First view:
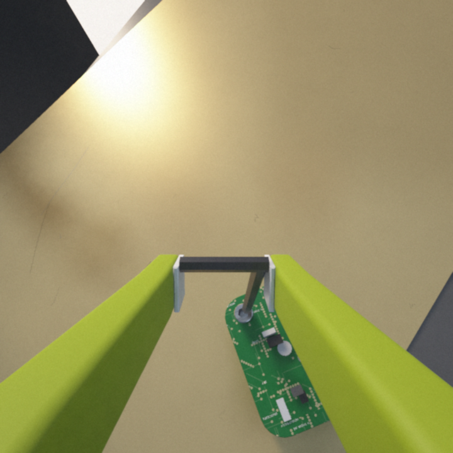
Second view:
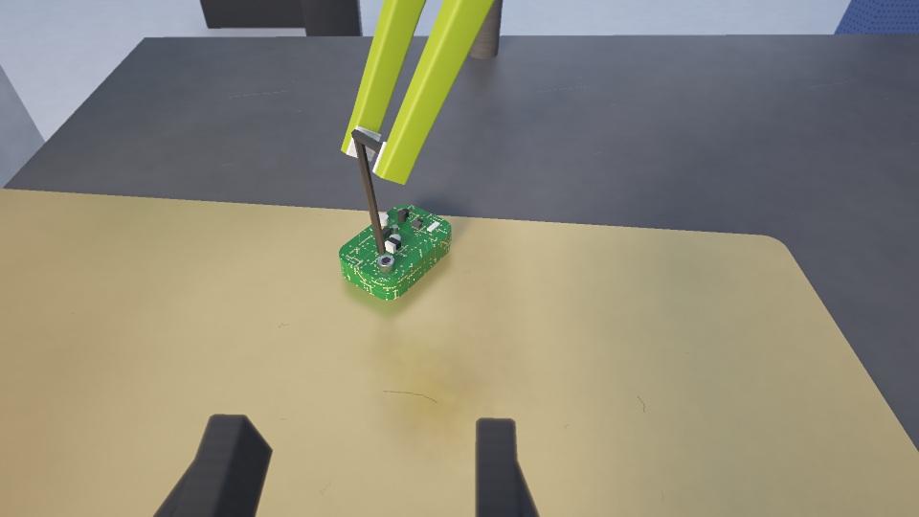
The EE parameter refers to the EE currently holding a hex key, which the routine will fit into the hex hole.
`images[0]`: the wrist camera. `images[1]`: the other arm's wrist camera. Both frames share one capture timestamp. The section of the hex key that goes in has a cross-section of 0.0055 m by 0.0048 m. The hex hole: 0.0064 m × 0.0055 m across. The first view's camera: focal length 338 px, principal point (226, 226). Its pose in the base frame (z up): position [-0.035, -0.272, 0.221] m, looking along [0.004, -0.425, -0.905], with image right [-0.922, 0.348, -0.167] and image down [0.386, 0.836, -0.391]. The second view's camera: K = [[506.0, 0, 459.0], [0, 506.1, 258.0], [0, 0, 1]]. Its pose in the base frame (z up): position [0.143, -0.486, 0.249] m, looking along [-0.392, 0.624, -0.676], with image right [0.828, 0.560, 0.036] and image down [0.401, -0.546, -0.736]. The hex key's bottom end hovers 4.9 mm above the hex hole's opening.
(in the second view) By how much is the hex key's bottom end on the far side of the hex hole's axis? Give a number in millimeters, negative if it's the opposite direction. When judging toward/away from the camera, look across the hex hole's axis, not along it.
1.9

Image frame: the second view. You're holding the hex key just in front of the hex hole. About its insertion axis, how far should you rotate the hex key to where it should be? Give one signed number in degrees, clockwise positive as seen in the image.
-20°

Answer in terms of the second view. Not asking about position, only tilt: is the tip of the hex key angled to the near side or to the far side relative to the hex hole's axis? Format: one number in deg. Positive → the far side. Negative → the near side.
-8

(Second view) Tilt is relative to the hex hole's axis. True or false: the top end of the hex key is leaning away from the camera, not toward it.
True
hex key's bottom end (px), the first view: (246, 309)
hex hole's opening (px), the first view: (243, 312)
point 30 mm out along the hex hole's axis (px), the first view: (235, 302)
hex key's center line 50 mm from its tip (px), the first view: (253, 286)
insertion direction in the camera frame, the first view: [0.17, 0.39, 0.91]
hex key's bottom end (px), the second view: (382, 252)
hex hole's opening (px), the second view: (386, 260)
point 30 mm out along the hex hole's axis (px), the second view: (383, 223)
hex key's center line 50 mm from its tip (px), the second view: (367, 182)
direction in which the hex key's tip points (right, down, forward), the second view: [0.08, 0.81, 0.57]
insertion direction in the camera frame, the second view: [-0.04, 0.74, 0.68]
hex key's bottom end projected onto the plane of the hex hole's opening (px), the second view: (382, 258)
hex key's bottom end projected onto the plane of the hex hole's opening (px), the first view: (247, 310)
